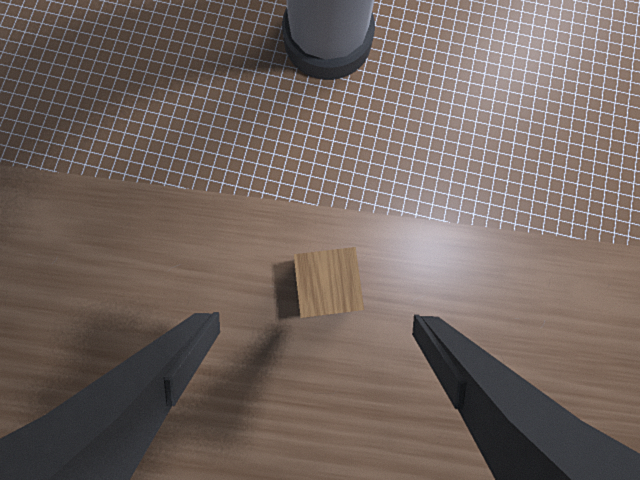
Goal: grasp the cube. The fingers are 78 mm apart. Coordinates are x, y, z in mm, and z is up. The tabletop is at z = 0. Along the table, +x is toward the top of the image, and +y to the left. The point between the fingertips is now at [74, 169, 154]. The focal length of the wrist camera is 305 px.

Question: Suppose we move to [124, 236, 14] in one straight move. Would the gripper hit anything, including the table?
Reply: Yes
